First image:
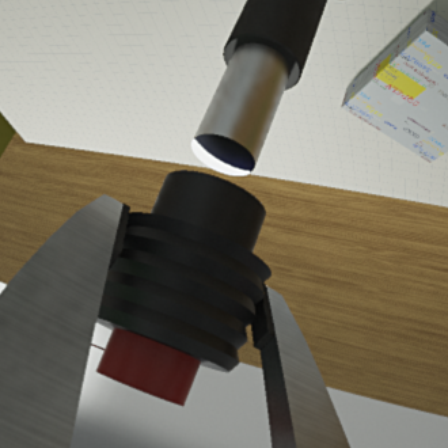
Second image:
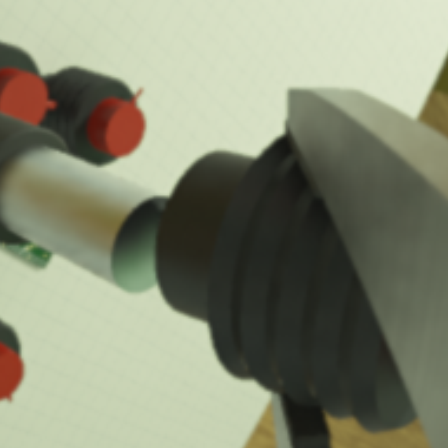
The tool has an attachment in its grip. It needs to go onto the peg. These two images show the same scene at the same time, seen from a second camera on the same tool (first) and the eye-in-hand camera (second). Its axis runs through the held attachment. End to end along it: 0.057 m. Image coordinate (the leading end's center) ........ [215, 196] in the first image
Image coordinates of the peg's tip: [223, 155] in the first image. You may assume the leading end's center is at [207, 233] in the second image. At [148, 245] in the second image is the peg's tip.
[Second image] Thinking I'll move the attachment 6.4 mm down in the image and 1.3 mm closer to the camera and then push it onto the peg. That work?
Not yet. Tilt the attachment's back end 6 degrees down in the image and 2 degrees closer to the camera, pivoting on its leading end. Then make that move, and guide it straight on.
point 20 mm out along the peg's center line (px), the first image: [197, 214]
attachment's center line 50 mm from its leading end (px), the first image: [149, 363]
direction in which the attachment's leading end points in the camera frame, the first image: [0.37, -0.89, 0.28]
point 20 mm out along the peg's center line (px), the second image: [230, 284]
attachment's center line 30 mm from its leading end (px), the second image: [354, 278]
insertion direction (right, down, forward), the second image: [-0.62, -0.38, 0.69]
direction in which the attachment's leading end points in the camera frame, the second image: [-0.69, -0.29, 0.67]
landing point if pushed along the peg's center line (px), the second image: [167, 215]
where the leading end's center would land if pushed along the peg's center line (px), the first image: [227, 168]

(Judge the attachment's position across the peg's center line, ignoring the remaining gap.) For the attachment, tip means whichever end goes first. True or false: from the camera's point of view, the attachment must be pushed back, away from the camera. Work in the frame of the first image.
False
